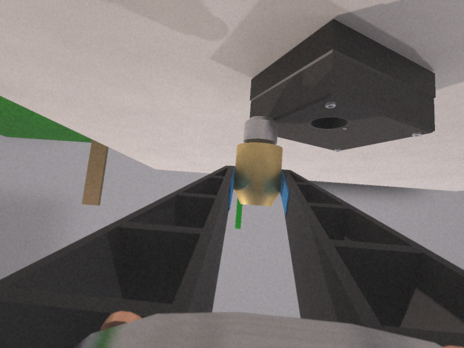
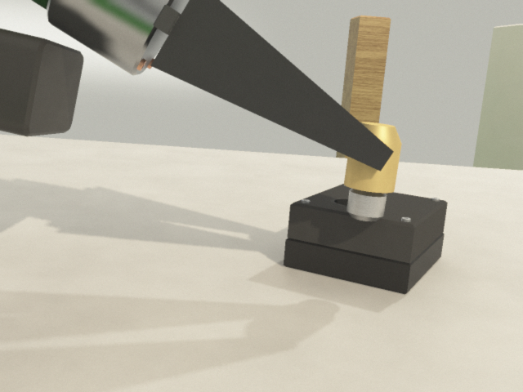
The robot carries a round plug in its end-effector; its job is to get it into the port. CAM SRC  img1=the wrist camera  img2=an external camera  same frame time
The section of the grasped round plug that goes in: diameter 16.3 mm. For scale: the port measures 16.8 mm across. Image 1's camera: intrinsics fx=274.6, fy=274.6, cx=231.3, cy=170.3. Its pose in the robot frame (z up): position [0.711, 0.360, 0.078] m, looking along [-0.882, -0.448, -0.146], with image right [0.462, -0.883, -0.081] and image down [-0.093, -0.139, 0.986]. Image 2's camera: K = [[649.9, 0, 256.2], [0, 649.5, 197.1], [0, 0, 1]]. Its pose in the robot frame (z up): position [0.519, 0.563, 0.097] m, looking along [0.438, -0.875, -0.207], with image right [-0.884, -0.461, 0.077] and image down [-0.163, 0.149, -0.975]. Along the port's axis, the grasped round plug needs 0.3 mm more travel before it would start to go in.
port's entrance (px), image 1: (328, 123)
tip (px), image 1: (261, 119)
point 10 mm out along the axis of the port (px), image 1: (328, 143)
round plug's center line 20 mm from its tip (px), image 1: (258, 159)
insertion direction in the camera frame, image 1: [0.08, -0.99, 0.15]
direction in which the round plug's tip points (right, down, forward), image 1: [0.08, -0.99, 0.11]
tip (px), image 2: (364, 218)
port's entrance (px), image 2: (351, 202)
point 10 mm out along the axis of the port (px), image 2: (353, 182)
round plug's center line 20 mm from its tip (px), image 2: (370, 173)
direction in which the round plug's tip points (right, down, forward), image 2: [-0.11, 0.97, 0.21]
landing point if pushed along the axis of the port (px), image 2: (364, 218)
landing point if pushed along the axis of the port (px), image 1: (261, 118)

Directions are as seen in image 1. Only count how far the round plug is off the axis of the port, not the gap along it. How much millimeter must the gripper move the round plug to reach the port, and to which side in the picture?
32.0 mm to the right

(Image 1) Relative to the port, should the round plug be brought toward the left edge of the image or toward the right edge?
It should be brought toward the right edge.

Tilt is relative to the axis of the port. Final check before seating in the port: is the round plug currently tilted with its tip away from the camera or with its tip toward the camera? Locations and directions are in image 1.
It is tilted with its tip 2° toward the camera.

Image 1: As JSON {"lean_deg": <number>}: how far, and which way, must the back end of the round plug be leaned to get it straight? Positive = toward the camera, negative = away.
{"lean_deg": 2}
